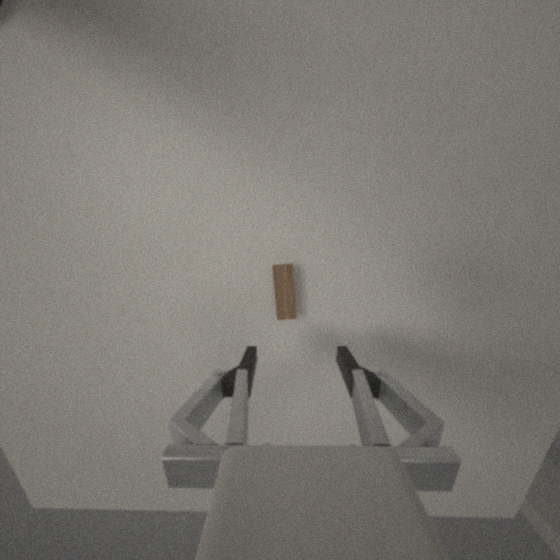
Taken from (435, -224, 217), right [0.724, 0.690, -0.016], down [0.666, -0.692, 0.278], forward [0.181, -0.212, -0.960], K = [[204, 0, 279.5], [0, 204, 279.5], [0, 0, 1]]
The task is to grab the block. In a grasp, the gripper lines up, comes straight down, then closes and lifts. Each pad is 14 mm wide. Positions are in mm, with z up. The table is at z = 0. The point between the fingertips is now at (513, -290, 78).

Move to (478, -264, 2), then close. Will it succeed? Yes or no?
Yes
